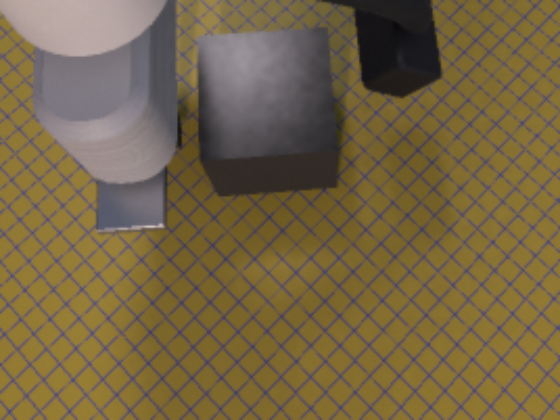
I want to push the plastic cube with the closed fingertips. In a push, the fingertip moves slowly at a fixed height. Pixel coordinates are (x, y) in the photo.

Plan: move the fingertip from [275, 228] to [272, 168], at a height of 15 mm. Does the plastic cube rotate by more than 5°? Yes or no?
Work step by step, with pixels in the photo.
In the photo, it goes mostly up.
The center of mass is at [270, 115]. Projected to the push's height, it's at [272, 125].
The push's line passes through the center of mass.
Pushing up, through the center of mass, slides it with almost no turn.
Answer: No
